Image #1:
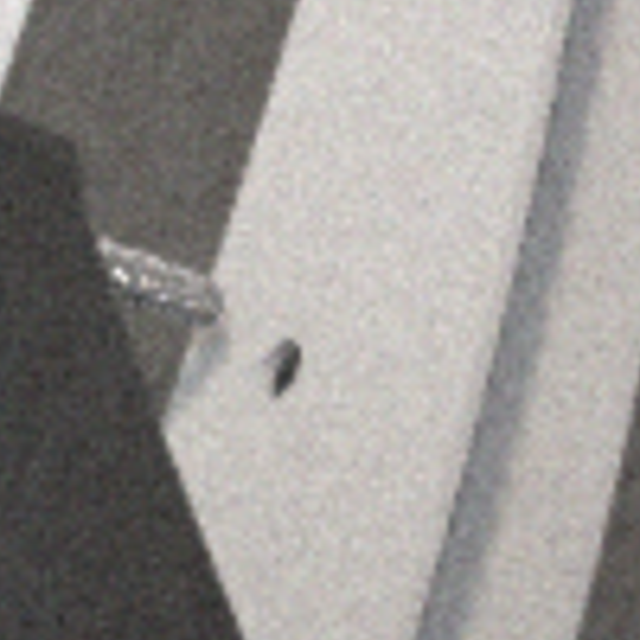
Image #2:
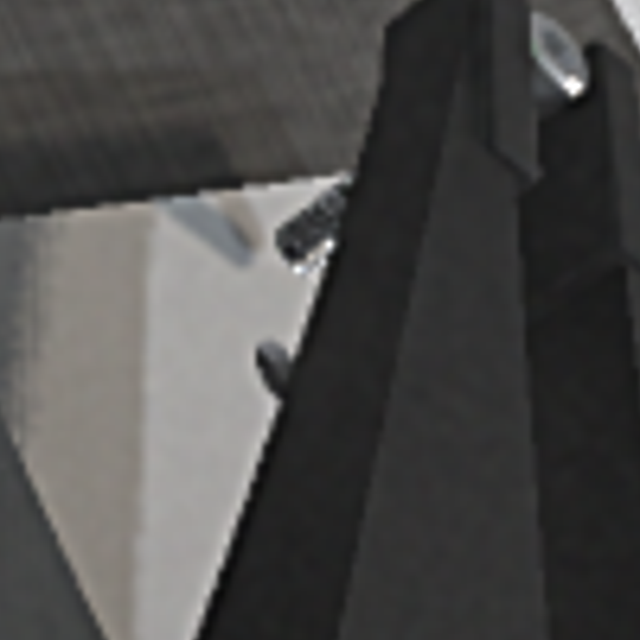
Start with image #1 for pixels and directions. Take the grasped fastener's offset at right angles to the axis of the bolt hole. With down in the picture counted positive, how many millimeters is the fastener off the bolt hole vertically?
-2.7 mm
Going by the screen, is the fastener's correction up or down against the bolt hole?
The correction is down on the screen.
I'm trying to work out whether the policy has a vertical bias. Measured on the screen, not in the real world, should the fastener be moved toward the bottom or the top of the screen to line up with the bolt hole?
Bottom
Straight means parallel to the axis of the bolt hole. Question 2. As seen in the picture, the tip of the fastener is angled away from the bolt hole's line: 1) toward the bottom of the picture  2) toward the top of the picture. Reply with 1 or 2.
2
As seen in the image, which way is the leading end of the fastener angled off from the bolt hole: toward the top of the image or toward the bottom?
top
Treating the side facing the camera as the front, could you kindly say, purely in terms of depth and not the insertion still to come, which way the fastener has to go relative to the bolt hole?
Toward the front
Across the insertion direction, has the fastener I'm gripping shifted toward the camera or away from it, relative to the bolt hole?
It has shifted away from the camera.
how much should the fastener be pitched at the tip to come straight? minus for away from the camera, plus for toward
-4.9°
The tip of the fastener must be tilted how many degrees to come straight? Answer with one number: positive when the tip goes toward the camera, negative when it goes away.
-4.9°
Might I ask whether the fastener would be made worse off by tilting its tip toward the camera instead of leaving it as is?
Yes
